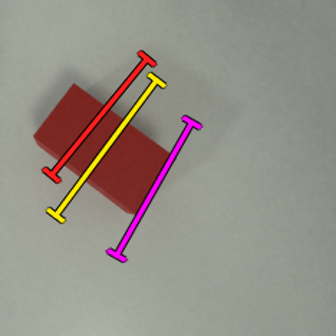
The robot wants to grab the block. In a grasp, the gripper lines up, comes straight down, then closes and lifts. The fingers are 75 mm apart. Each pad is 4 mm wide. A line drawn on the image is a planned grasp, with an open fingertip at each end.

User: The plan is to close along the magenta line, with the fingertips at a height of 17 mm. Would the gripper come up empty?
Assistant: Yes.
